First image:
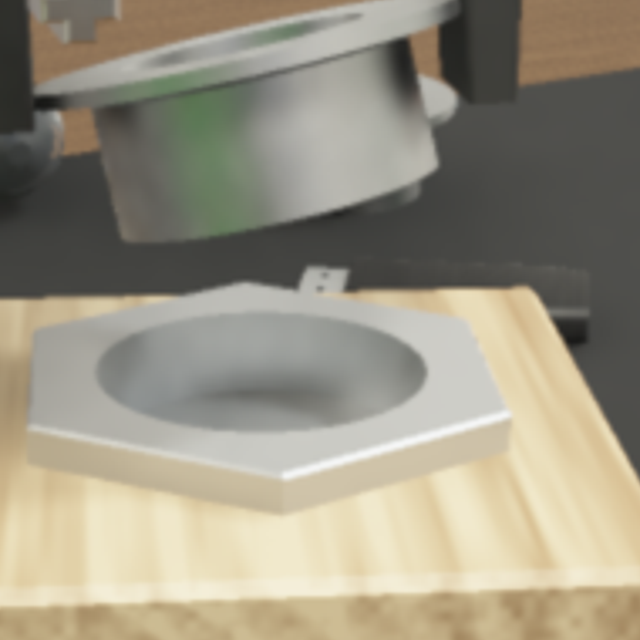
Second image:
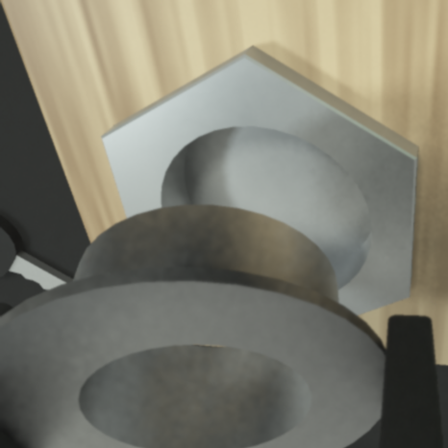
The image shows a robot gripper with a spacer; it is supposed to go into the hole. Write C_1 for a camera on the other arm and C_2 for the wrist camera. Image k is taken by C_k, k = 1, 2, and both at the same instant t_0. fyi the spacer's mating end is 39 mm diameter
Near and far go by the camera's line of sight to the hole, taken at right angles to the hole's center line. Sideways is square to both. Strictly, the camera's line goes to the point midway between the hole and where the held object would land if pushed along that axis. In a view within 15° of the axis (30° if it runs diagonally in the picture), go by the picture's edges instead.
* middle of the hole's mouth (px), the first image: (261, 368)
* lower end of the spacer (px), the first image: (279, 198)
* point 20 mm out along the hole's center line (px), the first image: (262, 213)
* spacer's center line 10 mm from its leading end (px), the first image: (260, 117)
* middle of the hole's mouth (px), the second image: (267, 224)
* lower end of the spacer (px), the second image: (215, 295)
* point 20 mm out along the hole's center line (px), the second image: (233, 292)
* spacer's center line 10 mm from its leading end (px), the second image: (208, 348)
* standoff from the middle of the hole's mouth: 22.3 mm
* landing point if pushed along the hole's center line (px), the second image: (256, 217)
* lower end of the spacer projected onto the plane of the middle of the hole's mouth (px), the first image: (278, 372)
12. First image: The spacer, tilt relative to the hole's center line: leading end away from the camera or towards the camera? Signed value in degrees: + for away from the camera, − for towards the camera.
-9
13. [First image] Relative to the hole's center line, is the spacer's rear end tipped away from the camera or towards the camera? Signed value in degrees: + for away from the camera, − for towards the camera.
9
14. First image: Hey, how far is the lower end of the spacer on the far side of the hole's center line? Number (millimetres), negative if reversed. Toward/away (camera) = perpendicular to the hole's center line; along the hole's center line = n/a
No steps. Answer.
-1.3
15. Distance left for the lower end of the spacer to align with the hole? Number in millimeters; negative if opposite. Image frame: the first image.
2.1
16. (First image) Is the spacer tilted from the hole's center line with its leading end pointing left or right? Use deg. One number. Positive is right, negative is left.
13
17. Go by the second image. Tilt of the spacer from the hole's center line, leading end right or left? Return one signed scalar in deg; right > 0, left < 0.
-16
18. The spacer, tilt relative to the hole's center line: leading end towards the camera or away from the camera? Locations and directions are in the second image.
towards
